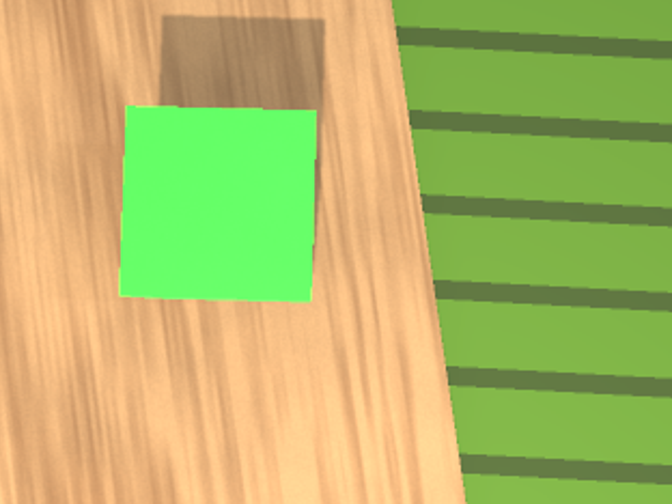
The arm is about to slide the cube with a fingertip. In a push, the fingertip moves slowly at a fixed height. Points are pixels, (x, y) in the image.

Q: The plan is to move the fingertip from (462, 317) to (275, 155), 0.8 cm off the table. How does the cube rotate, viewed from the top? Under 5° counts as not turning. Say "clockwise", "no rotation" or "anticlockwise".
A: anticlockwise
